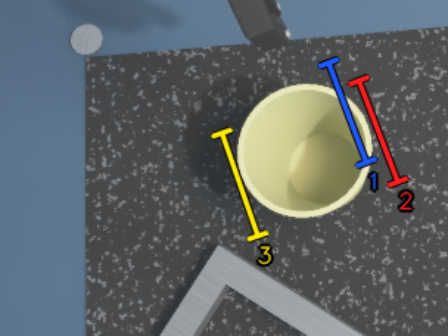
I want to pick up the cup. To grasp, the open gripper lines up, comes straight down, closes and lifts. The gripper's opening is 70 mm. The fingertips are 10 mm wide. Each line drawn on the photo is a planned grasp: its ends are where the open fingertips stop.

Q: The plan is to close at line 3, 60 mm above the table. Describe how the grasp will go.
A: The fingers miss it, and close on air.
